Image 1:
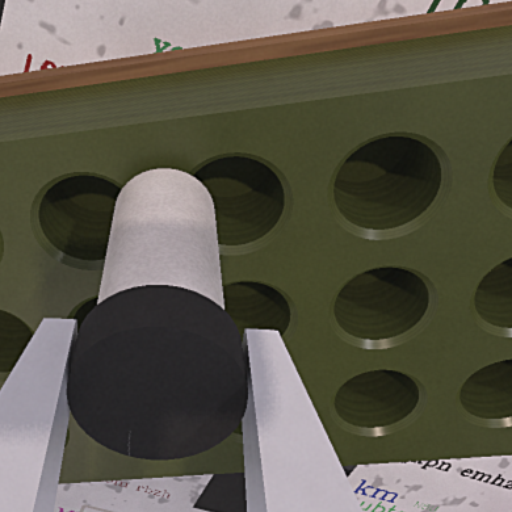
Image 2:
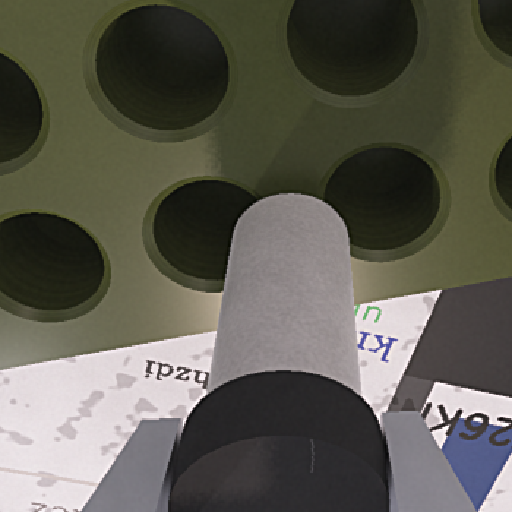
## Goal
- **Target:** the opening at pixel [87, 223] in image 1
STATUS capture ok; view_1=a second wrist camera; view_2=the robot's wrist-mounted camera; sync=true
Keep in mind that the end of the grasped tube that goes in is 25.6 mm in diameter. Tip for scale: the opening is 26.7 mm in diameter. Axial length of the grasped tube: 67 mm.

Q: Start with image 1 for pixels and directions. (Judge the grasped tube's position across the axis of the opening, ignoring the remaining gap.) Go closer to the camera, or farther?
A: Farther.
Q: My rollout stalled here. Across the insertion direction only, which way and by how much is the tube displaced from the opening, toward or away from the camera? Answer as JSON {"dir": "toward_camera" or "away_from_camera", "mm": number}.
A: {"dir": "toward_camera", "mm": 9.4}
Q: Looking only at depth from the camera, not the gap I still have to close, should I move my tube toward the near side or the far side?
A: Toward the far side.
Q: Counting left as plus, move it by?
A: 19.6 mm
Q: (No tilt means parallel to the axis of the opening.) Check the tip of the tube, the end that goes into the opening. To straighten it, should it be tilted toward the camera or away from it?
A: Toward the camera
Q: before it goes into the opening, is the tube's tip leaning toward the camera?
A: no
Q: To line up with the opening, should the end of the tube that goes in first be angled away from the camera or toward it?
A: toward
